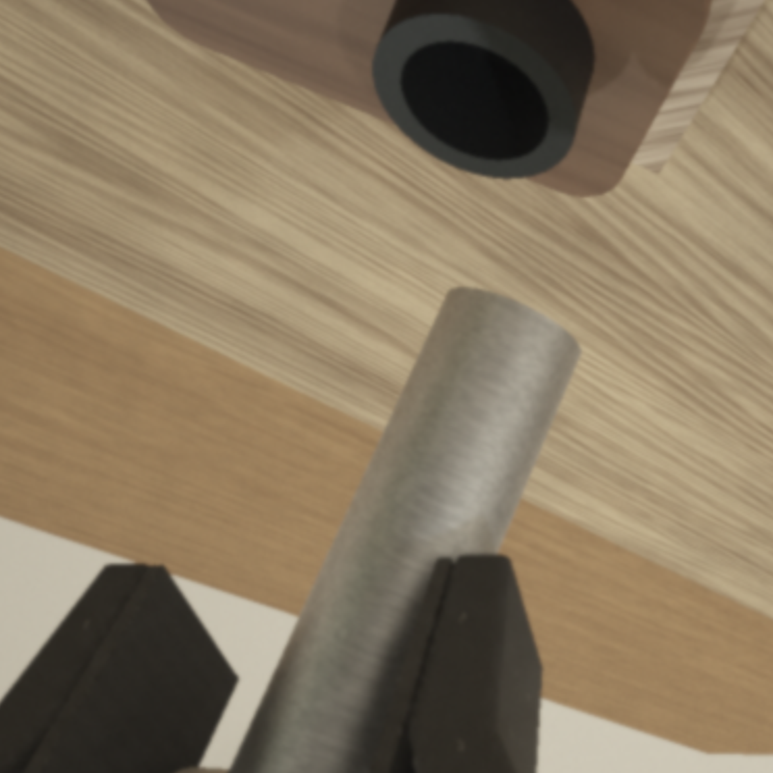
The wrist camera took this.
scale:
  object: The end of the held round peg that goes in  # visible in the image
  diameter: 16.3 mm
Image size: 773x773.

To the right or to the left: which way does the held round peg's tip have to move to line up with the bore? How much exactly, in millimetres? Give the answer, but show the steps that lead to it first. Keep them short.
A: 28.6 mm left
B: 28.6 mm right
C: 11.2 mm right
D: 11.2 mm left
Tip at (514, 325), bore at (475, 105)
Gap along the axis ≈ 22.3 mm
Pushed straight in, it lands at (557, 173)
Its miss has a component of 98.7 px to the right
Scale that way ≈ 8.78 px/mm
Offset = 98.7 / 8.78 = 11.2 mm
=> D
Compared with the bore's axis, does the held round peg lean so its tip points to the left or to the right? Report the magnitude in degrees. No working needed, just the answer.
Right, 7°
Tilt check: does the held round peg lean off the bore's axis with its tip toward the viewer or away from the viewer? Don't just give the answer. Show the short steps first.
If it were straight, the held round peg would be seen about 59° from end-on
It's seen about 73° from end-on
Its rear end leans 73 - 59 = 14° away from the viewer, so its tip points toward the viewer
=> Toward
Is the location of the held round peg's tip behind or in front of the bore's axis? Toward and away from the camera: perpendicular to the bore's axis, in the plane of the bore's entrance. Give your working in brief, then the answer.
Tip at (514, 325), bore at (475, 105)
Gap along the axis ≈ 22.3 mm
Pushed straight in, it lands at (557, 173)
Its miss has a component of 33.7 px away from the viewer
Scale that way ≈ 5.83 px/mm
Offset = 33.7 / 5.83 = 5.8 mm
=> Behind
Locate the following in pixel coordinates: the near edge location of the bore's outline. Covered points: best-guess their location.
(488, 49)
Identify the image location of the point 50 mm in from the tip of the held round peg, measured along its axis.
(326, 755)
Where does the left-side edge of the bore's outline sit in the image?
(400, 75)
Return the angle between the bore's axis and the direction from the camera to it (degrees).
48°
